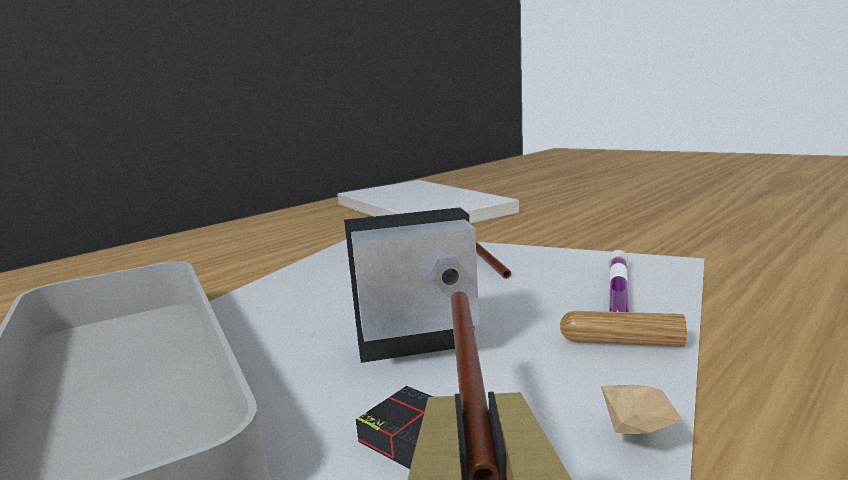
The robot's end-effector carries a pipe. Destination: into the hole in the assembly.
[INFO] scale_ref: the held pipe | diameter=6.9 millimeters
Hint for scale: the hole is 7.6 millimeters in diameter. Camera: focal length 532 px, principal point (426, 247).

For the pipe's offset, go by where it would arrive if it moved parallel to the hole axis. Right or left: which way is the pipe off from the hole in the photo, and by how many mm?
Left, 3 mm

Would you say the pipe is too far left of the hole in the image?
Yes

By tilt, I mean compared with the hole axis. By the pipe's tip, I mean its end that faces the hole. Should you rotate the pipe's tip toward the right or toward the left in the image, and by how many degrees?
Toward the left, 11°
